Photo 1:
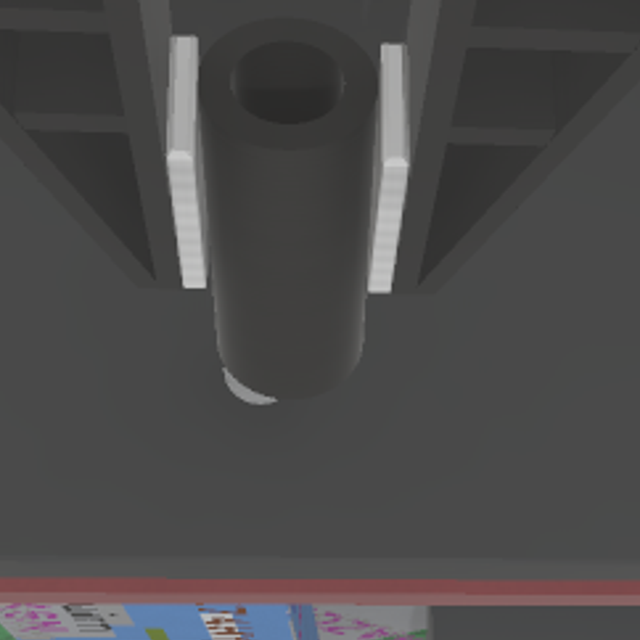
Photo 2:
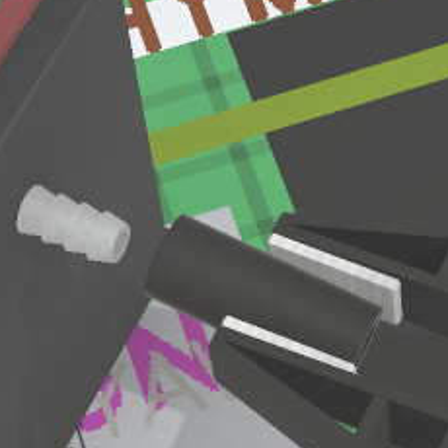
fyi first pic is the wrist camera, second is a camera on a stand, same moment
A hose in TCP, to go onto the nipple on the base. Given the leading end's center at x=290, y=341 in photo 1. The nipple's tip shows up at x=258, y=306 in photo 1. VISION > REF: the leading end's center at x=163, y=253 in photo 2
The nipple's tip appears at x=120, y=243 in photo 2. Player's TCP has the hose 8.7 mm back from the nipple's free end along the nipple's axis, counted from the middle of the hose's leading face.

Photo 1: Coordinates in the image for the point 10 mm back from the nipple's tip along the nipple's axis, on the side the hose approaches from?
x=256, y=253
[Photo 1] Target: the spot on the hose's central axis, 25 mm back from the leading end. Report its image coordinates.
x=288, y=126
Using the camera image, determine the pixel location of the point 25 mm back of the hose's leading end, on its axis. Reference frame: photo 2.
x=334, y=335
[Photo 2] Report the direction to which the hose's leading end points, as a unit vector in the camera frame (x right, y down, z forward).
[-0.90, -0.41, 0.17]
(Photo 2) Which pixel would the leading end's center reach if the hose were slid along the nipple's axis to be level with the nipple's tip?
x=104, y=231
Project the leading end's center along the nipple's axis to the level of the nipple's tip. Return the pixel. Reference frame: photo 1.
x=289, y=383
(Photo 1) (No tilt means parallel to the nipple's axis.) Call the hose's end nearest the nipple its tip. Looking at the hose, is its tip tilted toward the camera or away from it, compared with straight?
toward
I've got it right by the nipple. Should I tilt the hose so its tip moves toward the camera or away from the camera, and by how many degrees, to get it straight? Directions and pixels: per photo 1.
Tip away from the camera, 11°
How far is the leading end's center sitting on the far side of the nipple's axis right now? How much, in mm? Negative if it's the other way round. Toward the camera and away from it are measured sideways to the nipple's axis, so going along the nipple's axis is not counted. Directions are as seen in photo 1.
-7.3
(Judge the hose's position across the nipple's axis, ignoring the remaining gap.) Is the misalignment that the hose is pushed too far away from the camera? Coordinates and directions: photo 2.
No
